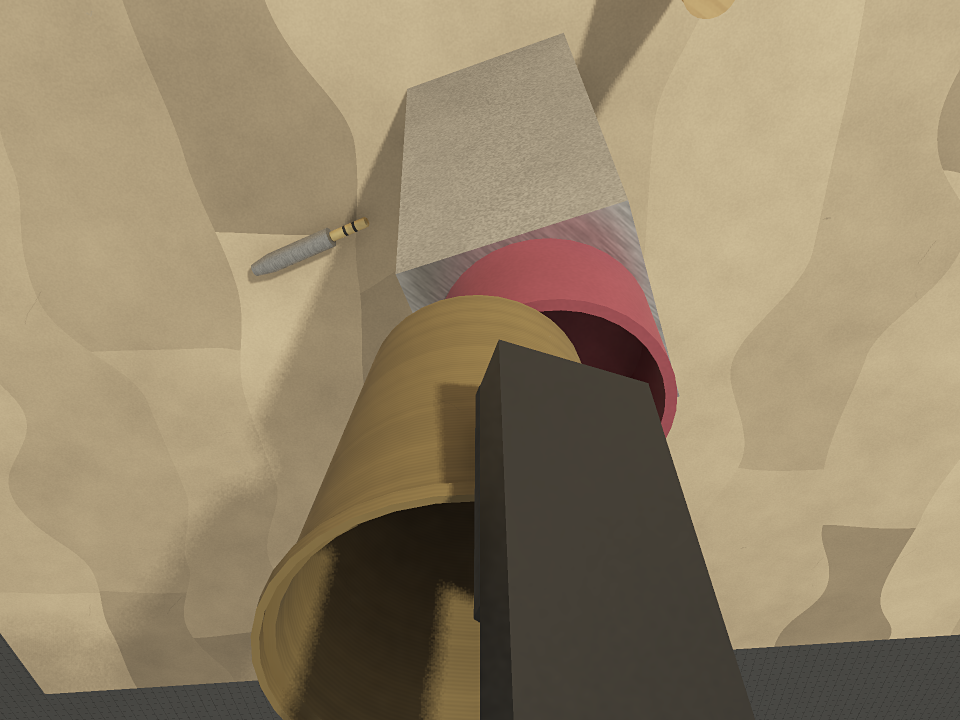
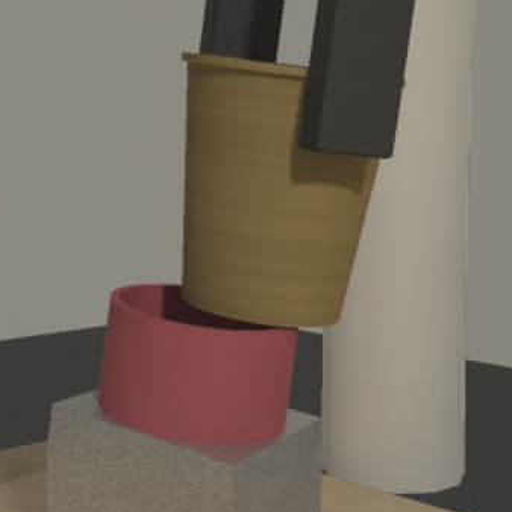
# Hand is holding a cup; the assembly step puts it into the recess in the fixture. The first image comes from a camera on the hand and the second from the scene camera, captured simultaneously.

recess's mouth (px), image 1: (553, 408)
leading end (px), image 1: (477, 390)
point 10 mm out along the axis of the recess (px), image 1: (557, 440)
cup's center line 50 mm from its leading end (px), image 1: (476, 598)
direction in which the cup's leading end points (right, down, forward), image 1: [0.00, -0.52, 0.85]
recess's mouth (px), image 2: (204, 306)
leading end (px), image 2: (260, 305)
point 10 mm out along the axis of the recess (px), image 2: (209, 266)
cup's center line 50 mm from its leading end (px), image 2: (287, 107)
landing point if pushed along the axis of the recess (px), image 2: (259, 308)
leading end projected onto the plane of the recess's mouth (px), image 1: (477, 387)
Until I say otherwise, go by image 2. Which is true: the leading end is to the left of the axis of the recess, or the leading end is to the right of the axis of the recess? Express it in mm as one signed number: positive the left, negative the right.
-13.5
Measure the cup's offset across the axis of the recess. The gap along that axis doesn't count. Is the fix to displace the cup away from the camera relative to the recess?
No
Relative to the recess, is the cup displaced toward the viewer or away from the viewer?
Away from the viewer
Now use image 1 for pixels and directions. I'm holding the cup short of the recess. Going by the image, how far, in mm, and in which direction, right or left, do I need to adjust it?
14.0 mm, right
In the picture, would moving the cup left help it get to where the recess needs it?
No
